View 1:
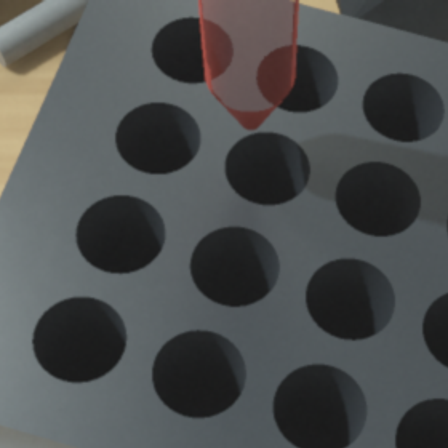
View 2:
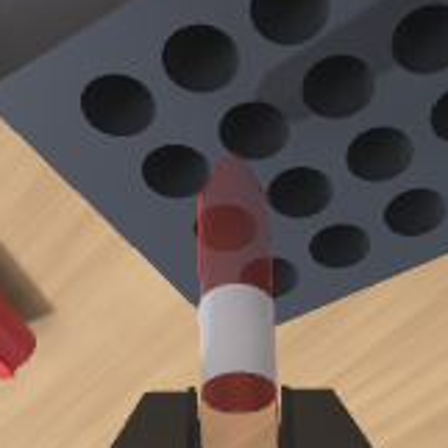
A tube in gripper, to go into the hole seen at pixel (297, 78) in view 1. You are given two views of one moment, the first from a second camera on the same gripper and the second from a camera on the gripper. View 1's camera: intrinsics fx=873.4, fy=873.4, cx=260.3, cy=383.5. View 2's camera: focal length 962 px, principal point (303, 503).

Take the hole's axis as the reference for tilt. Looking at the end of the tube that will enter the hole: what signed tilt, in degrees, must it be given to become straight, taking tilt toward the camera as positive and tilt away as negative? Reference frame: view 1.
2°
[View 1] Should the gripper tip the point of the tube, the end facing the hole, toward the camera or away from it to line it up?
Toward the camera
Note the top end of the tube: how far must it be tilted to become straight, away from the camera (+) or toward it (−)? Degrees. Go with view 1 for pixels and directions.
2°
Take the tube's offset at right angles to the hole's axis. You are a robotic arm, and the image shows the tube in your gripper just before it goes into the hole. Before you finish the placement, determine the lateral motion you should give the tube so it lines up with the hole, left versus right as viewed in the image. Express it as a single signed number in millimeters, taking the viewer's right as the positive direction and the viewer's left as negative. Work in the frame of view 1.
+5 mm
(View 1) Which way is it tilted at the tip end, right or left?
right
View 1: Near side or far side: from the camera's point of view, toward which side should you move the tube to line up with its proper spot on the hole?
Far side
